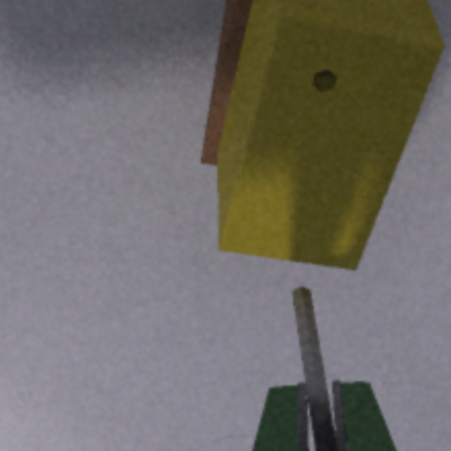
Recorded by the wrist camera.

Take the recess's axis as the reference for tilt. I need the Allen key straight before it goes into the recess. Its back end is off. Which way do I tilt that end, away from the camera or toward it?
Away from the camera.

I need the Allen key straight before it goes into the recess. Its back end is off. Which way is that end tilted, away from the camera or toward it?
Toward the camera.

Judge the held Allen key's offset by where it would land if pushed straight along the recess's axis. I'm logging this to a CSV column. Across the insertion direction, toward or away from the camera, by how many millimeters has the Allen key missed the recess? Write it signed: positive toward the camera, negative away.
-35.4

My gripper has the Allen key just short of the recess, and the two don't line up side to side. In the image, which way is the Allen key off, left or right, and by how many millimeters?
Left, 7.9 mm

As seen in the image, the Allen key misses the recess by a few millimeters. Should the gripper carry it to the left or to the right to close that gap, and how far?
To the right, 7.9 mm

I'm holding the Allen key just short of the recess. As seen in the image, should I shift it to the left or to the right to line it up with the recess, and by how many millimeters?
To the right, 7.9 mm

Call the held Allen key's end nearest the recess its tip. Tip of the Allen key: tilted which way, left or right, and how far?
2° to the left

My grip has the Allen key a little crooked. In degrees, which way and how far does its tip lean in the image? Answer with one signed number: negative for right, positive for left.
2°

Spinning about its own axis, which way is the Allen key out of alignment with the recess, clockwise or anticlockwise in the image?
It's out anticlockwise.

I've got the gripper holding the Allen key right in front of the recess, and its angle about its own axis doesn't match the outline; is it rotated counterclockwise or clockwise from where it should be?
It's rotated 18° counterclockwise from where it should be.

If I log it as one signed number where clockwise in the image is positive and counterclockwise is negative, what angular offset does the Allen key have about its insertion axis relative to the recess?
-18°
